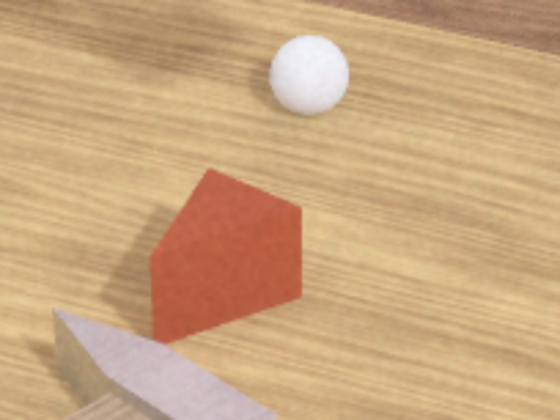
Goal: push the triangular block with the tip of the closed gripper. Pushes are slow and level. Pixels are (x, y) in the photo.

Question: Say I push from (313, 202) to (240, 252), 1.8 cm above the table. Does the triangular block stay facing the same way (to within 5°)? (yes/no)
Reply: yes
